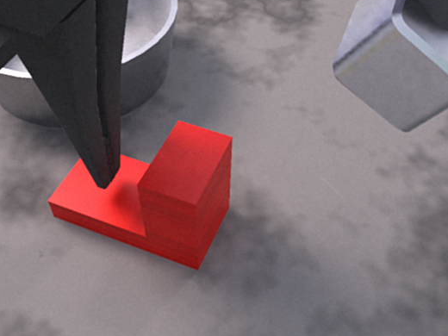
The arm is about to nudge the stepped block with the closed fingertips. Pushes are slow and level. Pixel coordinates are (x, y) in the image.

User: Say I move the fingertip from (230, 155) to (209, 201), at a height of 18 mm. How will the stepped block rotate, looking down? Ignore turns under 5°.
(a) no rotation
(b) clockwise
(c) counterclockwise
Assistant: b
